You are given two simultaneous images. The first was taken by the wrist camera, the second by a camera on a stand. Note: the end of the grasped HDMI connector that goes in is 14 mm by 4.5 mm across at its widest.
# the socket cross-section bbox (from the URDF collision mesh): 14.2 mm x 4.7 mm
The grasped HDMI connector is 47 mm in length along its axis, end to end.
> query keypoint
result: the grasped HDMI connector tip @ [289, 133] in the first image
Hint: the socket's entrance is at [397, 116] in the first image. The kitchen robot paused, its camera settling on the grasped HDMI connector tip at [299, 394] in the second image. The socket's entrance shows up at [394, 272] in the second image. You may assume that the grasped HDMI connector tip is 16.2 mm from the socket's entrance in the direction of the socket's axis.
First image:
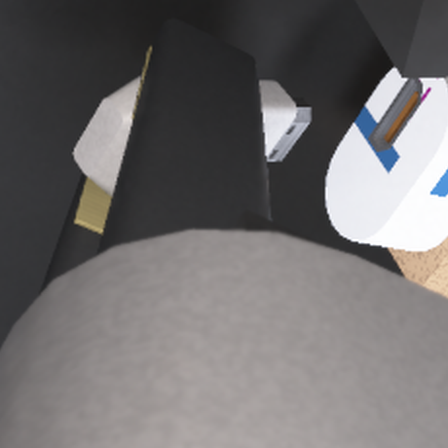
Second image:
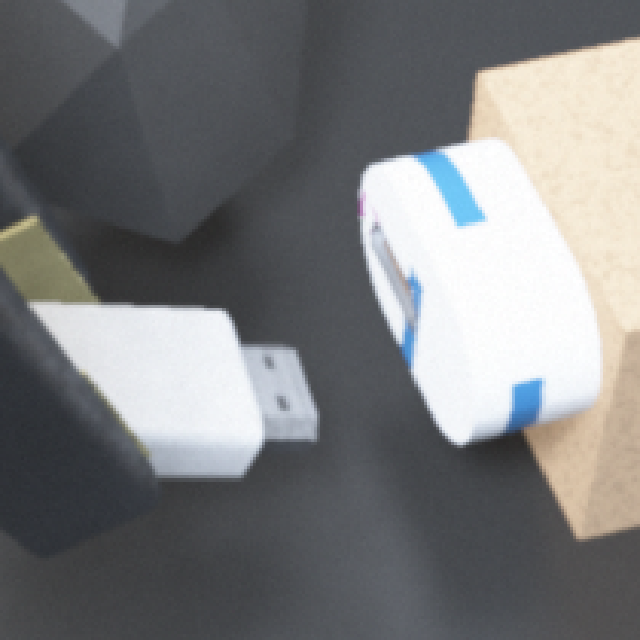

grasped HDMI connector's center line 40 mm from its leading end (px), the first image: [130, 136]
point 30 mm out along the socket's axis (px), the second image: [163, 325]
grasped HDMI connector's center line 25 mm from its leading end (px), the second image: [110, 389]
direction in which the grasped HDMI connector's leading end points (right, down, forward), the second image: [0.91, 0.08, 0.42]
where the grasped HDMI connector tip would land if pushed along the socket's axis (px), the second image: [424, 364]
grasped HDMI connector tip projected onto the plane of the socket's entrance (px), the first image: [356, 148]

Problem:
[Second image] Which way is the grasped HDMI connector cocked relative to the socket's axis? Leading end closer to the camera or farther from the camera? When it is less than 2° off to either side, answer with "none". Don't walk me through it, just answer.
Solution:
farther

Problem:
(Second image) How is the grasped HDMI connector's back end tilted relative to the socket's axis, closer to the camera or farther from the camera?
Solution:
closer

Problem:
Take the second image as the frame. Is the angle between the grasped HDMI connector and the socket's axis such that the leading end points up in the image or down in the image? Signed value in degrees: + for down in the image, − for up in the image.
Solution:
13.4

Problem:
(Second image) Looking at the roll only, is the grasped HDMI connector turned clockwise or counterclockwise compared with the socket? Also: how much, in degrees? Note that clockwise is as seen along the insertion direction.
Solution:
clockwise, 3.4°

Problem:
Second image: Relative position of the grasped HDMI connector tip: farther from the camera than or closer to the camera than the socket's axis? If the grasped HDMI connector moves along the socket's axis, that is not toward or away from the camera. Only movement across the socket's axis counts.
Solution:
closer

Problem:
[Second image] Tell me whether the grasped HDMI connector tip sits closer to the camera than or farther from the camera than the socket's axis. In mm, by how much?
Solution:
closer, 3 mm

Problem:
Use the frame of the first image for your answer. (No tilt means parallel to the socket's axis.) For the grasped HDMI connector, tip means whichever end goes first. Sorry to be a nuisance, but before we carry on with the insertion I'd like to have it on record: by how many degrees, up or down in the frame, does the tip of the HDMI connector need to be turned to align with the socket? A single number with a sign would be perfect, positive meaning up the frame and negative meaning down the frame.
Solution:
-8.3°

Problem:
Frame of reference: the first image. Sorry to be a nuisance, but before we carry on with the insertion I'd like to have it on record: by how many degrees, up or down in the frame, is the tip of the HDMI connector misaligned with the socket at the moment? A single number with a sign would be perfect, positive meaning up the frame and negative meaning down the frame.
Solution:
+8.3°
